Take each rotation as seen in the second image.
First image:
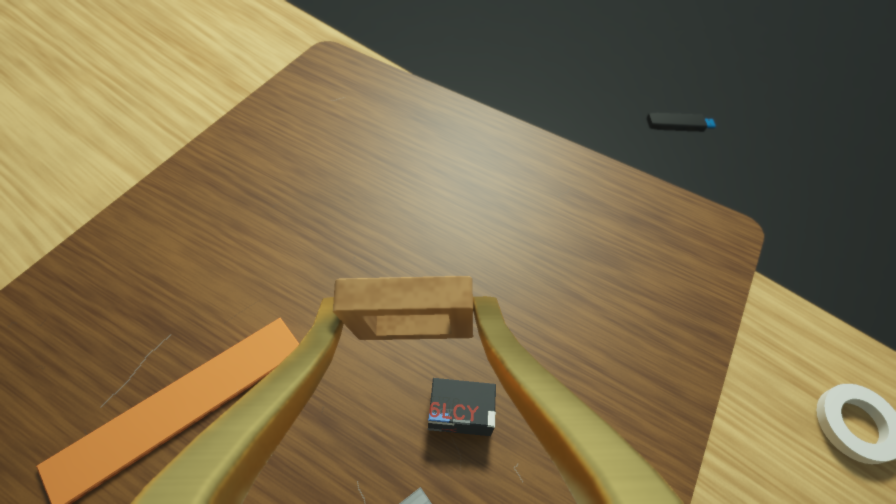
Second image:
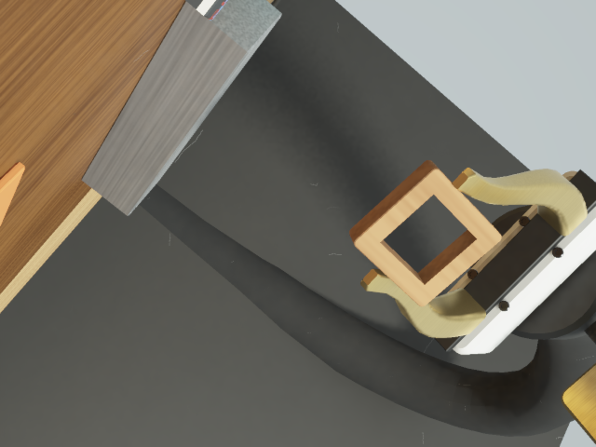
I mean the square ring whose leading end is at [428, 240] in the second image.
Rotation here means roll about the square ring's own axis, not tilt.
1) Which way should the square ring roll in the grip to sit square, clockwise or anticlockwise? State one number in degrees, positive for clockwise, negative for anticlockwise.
-6
